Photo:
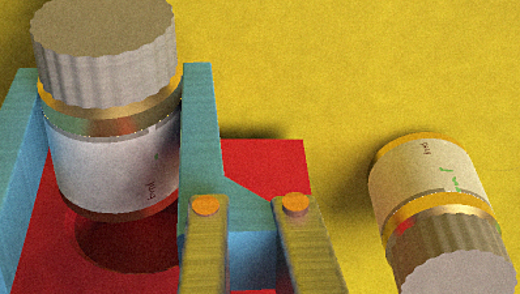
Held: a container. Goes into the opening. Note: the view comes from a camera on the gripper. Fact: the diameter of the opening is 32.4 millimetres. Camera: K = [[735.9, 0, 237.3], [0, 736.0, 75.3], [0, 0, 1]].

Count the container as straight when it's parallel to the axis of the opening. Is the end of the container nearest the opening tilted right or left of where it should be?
right
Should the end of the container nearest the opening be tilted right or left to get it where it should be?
left
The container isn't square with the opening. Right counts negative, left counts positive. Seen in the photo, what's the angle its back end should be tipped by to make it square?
-2°
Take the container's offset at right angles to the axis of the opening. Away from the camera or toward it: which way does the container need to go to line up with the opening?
toward
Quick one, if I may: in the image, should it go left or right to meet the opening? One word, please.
right
